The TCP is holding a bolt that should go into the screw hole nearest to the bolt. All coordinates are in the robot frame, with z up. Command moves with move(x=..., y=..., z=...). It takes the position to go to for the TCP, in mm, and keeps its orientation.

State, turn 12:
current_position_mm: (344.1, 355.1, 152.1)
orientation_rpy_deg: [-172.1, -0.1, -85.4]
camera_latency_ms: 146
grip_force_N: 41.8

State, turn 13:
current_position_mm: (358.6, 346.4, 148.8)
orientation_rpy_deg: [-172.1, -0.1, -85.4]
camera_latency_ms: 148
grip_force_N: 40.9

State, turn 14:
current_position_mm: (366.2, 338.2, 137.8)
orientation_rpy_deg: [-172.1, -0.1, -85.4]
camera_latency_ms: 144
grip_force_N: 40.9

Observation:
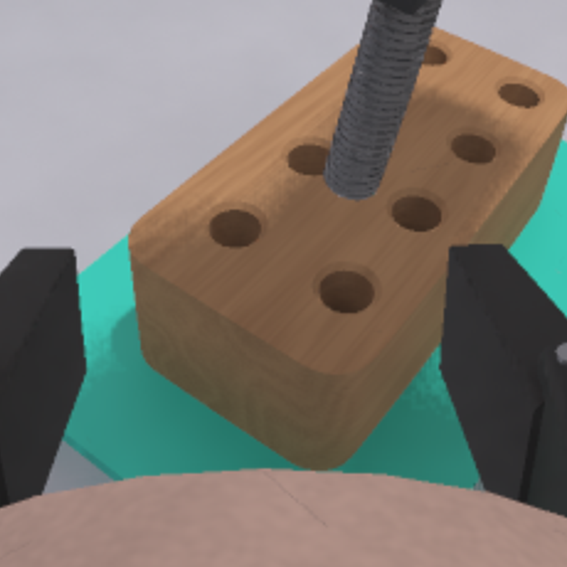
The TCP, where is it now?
(366.2, 338.2, 137.8)
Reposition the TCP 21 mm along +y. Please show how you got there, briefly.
Now at (366.2, 338.2, 137.8)
Move by (0.0, 21.0, 0.0)
x: 366.2 + 0.0 = 366.2
y: 338.2 + 21.0 = 359.2
z: 137.8 + 0.0 = 137.8
Answer: move(x=366.2, y=359.2, z=137.8)
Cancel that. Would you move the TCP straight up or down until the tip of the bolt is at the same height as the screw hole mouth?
move(x=366.2, y=338.2, z=106.1)
